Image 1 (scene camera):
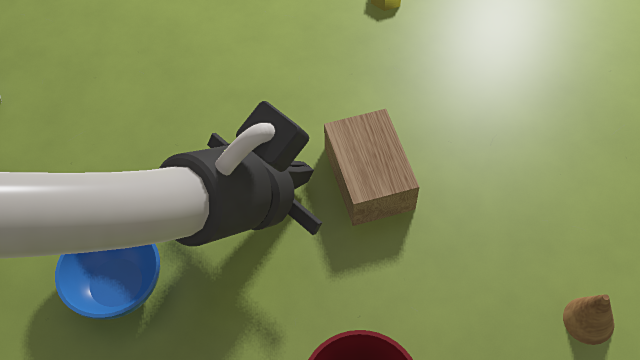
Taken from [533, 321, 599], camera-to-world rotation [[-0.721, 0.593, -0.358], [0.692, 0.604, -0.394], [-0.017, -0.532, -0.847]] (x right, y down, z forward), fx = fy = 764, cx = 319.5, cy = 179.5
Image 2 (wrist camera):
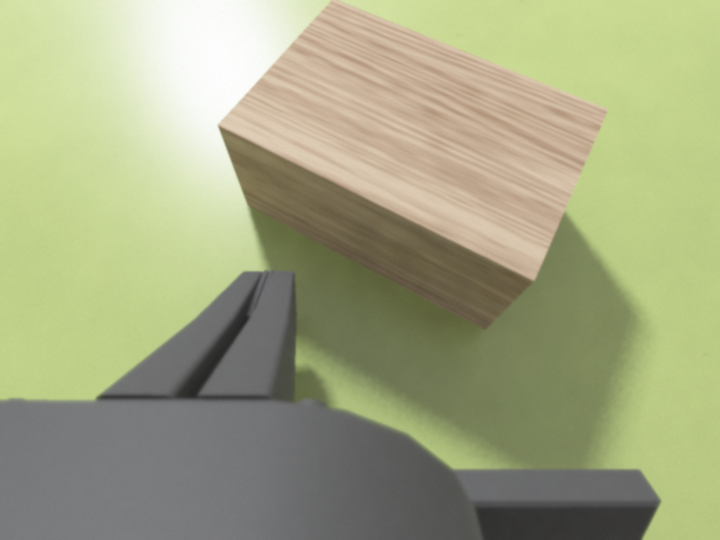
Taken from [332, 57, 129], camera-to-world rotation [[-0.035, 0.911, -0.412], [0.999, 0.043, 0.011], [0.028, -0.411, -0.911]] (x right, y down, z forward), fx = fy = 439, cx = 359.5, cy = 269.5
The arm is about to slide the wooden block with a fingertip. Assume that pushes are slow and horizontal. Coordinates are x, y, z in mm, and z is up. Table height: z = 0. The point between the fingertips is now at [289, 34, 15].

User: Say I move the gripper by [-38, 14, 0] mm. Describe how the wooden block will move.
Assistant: It slides, and turns clockwise by about 15° (seen from above).

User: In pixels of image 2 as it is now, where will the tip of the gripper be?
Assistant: [331, 179]

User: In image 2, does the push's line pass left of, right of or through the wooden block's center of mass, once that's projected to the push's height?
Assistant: Left of it

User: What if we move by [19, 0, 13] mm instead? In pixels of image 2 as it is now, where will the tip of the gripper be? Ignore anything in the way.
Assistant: [252, 349]

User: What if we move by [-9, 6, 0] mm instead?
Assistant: [294, 264]
